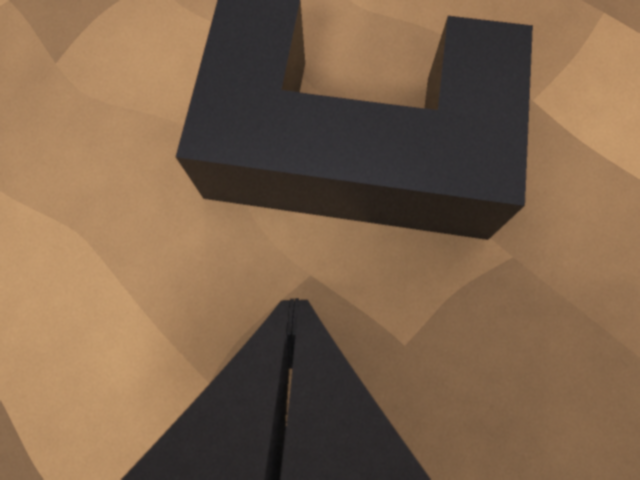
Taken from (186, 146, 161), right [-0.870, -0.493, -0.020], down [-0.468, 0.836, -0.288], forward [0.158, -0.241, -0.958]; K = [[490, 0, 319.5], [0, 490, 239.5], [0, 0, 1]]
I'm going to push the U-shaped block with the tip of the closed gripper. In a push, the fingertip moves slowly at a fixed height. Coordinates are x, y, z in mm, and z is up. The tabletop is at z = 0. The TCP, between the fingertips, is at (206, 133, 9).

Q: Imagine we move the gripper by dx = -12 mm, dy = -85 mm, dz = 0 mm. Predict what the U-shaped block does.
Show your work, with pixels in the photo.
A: The push goes from (295, 314) to (449, 118).
In the photo, it goes mostly up.
The center of mass is at (355, 130). Projected to the push's height, it's at (354, 141).
The push's line passes right of the center of mass.
Pushing up, right of the center of mass, turns it counterclockwise.
Answer: It slides, and turns counterclockwise by about 35° (seen from above).
